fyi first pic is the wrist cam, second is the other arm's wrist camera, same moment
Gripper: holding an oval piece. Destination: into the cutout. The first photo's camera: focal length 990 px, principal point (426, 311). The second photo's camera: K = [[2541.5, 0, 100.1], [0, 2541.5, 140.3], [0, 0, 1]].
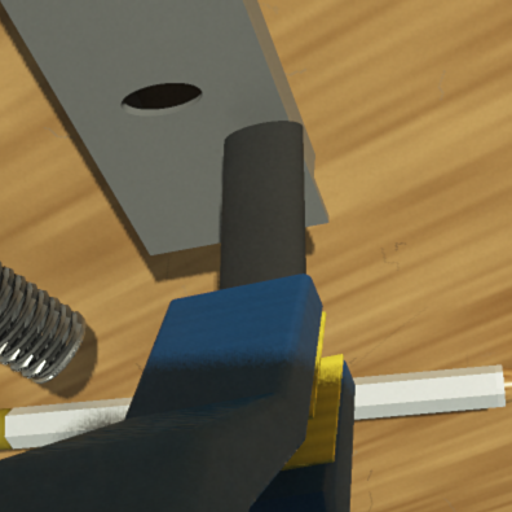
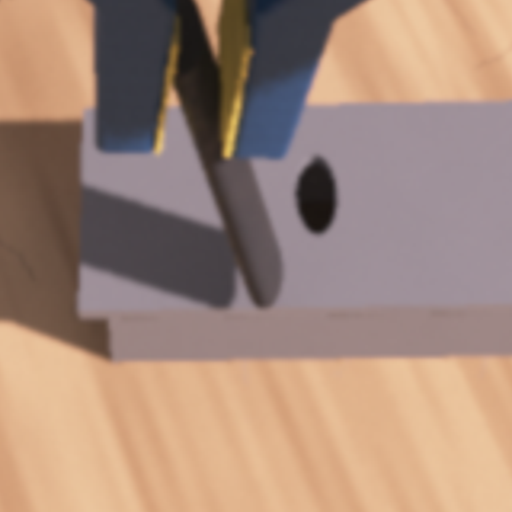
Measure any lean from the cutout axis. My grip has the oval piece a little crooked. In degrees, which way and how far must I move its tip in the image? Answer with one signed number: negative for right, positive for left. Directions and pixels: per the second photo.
11°

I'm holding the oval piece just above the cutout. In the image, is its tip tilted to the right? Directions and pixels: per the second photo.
Yes

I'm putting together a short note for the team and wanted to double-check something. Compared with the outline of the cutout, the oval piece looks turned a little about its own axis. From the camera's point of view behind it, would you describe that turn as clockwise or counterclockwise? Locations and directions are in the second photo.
Counterclockwise

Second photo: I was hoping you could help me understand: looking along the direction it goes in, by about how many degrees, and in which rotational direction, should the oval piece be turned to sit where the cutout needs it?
2° clockwise

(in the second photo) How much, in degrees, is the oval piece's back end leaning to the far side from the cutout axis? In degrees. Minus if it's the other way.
-1

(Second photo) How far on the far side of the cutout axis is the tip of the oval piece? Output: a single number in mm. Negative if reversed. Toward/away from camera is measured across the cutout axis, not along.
-14.3

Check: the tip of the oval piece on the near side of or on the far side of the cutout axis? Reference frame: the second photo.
near side

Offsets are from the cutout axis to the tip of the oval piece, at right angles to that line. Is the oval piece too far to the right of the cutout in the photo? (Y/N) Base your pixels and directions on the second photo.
N

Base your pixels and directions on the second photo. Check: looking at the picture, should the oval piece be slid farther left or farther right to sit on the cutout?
Farther right
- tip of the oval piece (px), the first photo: (263, 134)
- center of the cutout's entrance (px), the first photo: (161, 99)
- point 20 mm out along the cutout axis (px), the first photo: (140, 186)
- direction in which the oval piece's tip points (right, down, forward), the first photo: [-0.08, -0.85, 0.52]
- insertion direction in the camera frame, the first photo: [-0.03, -0.74, 0.67]
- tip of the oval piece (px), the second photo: (262, 267)
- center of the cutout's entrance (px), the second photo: (316, 194)
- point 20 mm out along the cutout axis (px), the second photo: (319, 95)
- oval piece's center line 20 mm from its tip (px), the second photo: (229, 172)
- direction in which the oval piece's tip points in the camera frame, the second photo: [0.24, 0.60, 0.76]
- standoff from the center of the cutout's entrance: 3.6 mm
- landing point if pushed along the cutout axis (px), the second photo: (262, 284)
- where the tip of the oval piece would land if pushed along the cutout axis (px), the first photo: (265, 120)

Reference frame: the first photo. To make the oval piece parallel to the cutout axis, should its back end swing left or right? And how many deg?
6 degrees left

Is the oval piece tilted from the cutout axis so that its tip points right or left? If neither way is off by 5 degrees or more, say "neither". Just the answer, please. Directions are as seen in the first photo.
left
